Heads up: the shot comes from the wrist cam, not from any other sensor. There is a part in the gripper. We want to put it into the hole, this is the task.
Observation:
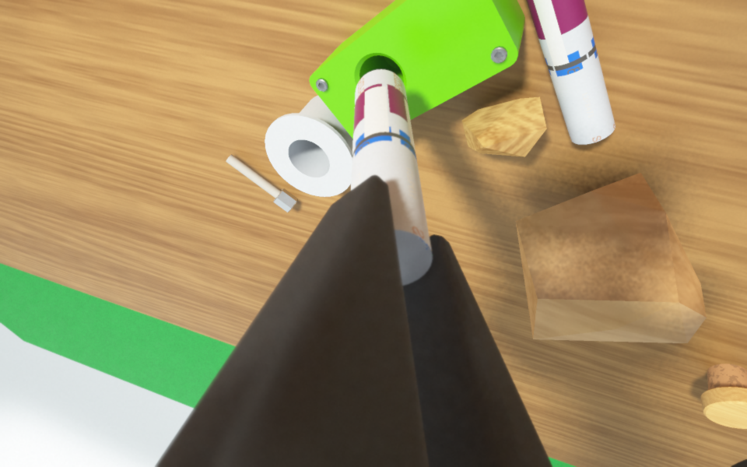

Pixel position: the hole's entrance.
(380, 80)

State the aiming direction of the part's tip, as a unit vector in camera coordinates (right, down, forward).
[-0.01, -0.69, 0.73]

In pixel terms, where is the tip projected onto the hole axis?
(358, 111)

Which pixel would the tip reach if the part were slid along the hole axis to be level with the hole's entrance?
(400, 64)

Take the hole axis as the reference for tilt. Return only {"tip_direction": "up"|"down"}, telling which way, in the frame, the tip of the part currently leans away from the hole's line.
{"tip_direction": "down"}

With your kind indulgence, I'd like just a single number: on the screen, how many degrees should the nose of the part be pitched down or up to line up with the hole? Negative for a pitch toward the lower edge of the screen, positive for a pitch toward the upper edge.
+3.6°

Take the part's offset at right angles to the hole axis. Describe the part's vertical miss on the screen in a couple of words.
Too far up

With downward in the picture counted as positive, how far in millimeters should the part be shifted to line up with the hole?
+7.5 mm

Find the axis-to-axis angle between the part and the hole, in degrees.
19.6°
